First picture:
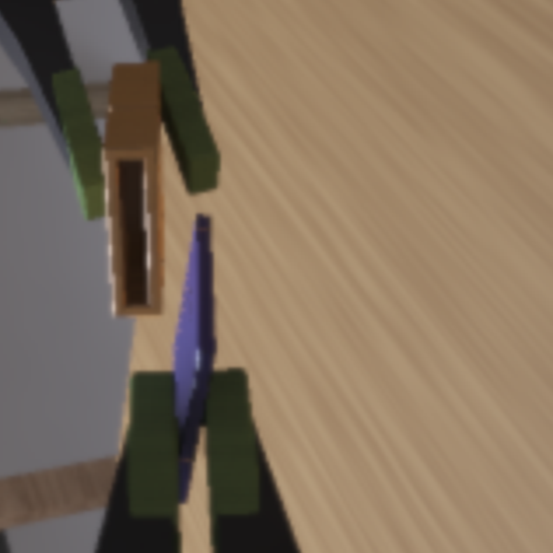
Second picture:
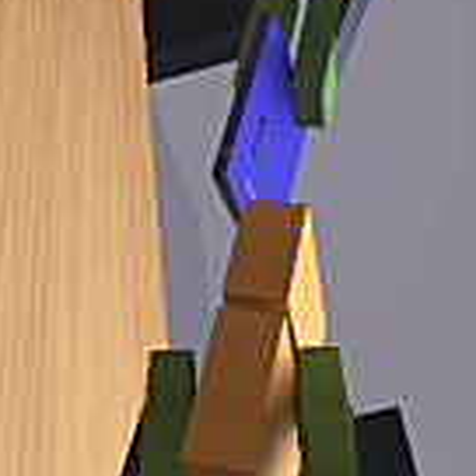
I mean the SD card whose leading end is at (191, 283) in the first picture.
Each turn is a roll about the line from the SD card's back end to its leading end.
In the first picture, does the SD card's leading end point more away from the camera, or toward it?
Away
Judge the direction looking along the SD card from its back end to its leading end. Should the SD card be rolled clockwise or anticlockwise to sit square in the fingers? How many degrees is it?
10° anticlockwise
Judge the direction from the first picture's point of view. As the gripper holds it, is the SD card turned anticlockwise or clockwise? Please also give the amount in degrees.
10° clockwise
